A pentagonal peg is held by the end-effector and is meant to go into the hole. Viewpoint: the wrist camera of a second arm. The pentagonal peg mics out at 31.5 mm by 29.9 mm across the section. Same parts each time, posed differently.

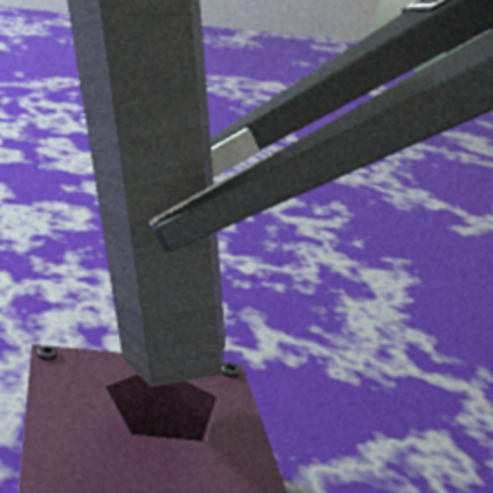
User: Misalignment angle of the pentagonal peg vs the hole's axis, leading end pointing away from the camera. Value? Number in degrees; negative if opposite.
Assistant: -5
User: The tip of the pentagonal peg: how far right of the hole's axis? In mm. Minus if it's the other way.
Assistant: 0
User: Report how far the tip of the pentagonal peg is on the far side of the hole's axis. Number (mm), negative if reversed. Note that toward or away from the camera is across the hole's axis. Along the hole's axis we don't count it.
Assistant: 0

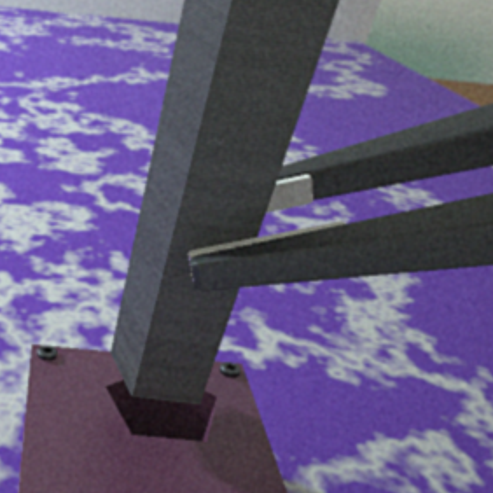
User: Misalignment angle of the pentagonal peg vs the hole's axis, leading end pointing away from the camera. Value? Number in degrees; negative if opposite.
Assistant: 3
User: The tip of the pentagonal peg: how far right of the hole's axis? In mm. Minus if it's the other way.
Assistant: -3

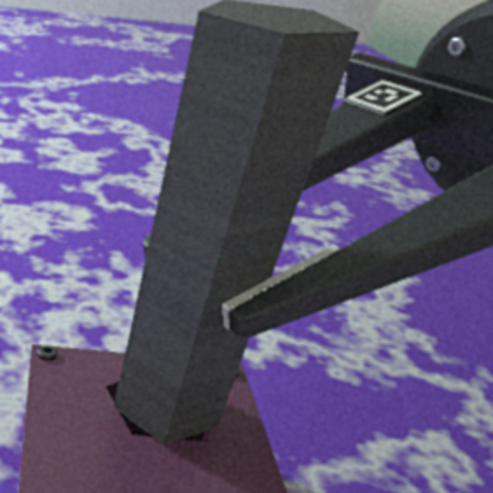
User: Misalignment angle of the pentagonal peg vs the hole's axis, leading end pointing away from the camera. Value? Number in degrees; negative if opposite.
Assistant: 2
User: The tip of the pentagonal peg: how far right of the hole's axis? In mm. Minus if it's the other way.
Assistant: 1
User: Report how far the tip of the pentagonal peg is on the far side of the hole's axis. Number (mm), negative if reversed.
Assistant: -3

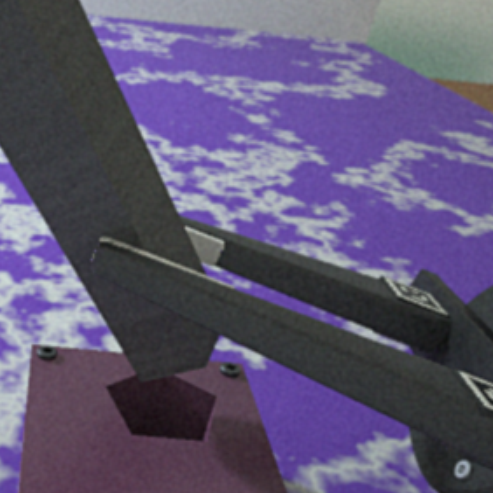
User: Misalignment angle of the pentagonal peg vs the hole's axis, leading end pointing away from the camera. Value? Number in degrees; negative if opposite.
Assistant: 12
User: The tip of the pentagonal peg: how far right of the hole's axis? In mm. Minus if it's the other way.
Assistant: -1
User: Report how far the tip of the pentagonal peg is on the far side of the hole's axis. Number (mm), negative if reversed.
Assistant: 3

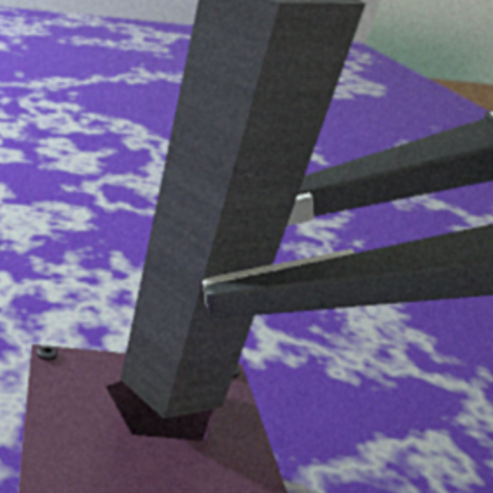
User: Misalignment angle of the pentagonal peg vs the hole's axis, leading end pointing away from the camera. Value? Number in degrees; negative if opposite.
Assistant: 4
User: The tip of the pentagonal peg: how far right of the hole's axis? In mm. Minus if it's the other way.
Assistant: 1
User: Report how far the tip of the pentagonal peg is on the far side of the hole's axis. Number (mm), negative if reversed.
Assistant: 3

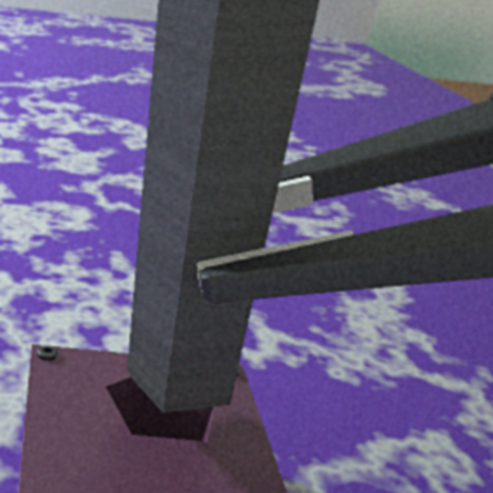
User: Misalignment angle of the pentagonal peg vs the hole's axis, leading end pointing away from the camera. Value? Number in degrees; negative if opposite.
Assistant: 3
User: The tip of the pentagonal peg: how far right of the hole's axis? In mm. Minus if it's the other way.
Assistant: 3
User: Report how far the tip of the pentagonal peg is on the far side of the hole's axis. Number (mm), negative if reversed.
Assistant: -2

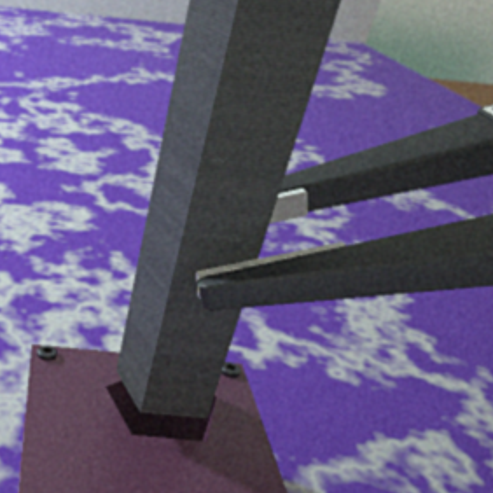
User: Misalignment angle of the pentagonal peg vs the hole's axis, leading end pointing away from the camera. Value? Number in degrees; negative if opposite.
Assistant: 0
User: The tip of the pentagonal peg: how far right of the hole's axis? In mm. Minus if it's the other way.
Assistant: 0
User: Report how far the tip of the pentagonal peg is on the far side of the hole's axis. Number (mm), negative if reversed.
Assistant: 0
